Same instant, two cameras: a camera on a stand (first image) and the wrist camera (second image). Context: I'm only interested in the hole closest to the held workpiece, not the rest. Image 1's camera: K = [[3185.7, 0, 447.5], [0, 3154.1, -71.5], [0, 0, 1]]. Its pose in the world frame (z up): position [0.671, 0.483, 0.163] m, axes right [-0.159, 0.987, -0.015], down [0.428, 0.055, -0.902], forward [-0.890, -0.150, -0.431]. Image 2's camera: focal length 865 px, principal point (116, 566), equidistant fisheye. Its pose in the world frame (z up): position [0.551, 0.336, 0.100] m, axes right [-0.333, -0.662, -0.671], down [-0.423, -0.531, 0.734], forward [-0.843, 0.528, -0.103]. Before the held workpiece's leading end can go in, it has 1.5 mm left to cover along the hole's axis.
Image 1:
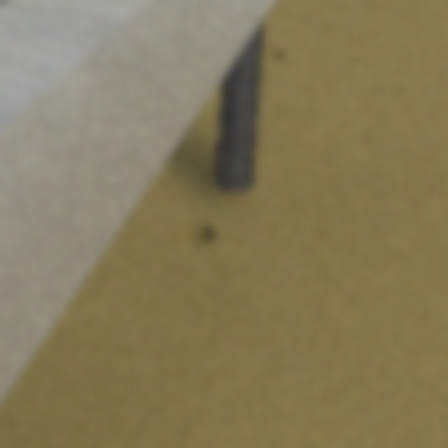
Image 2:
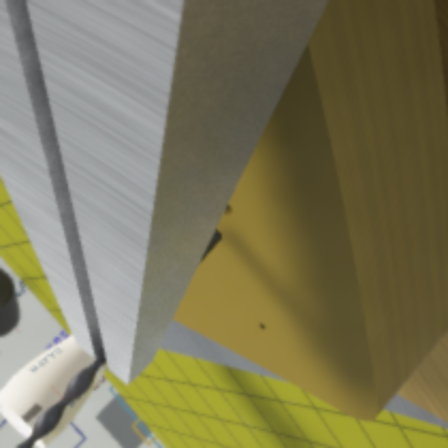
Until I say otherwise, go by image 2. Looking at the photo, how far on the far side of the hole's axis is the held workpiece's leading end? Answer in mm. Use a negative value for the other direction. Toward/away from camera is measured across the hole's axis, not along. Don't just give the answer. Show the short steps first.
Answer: Image 2: leading end at (216, 231), hole at (223, 207)
Image 1: leading end at (233, 187), hole at (192, 235)
Let g be the gap along the axis, d the offset away from image 2's camera, and s the offset to the right in image 2
s ≈ 2.1 mm
In image 2 it looks 3.9 mm out along the axis: 0.88 g + 0.47 d = 3.9
In image 1 it looks 3.6 mm across the axis (right is positive): 0.85 d - 0.52 s = 3.6
Solving: g = 1.5 mm, d = 5.5 mm
=> 5.5
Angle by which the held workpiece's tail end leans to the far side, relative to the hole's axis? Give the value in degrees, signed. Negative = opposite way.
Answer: 10
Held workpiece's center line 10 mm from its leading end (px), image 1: (241, 72)
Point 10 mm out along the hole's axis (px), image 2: (184, 244)
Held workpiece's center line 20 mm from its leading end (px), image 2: (139, 316)
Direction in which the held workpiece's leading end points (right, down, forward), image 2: [0.65, -0.76, -0.07]
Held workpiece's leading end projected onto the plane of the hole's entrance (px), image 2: (221, 226)
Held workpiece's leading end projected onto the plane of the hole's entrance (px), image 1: (234, 203)
